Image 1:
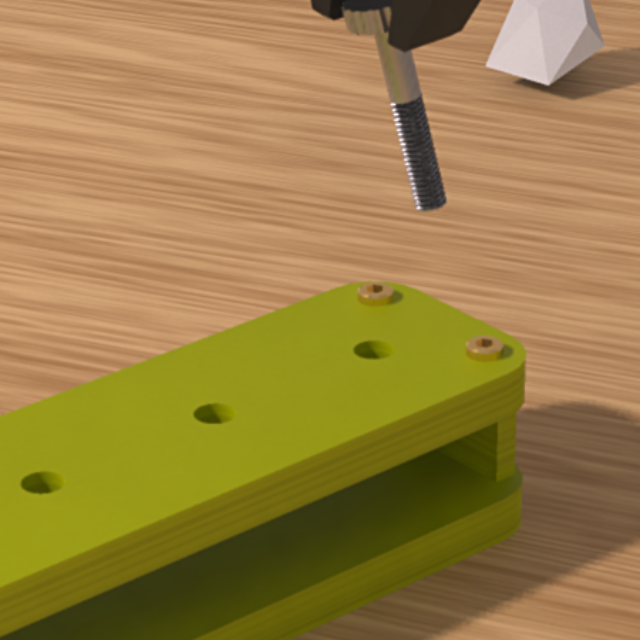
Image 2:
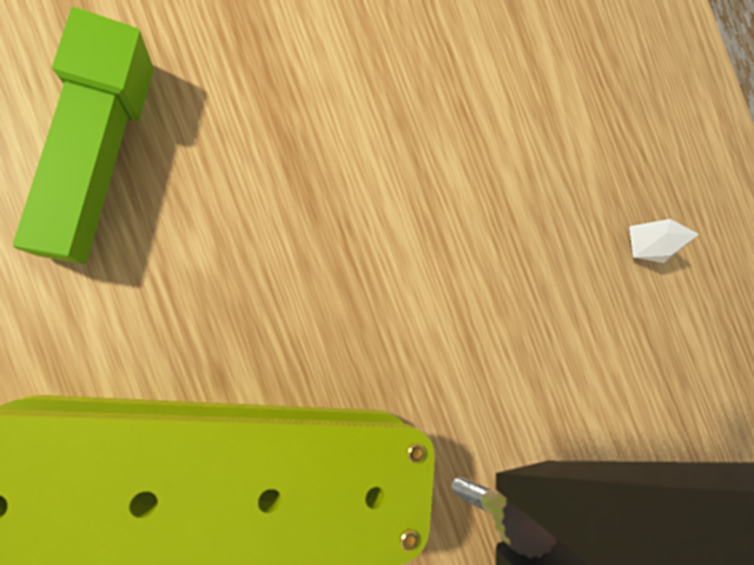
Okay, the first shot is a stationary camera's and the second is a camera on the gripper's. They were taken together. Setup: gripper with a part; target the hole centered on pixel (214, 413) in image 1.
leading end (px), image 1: [431, 205]
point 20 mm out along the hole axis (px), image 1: [210, 253]
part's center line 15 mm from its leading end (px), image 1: [404, 89]
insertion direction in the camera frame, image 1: [0.03, 0.88, 0.47]
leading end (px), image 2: [460, 486]
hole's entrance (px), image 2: [269, 500]
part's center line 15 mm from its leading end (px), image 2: [493, 502]
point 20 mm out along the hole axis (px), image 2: [275, 553]
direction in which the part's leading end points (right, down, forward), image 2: [-0.19, 0.32, 0.93]
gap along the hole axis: 11.9 mm
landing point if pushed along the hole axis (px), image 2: [434, 467]
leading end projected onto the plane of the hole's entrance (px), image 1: [430, 294]
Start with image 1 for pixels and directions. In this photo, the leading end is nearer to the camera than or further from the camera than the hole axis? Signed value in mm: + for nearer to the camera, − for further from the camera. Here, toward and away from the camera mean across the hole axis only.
-29.9
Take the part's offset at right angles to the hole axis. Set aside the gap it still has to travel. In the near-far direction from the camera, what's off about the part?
It's too far from the camera.
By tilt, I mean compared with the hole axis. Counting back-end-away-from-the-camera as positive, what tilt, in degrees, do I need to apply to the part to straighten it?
-2.9 degrees
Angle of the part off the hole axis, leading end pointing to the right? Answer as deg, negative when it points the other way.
12.9
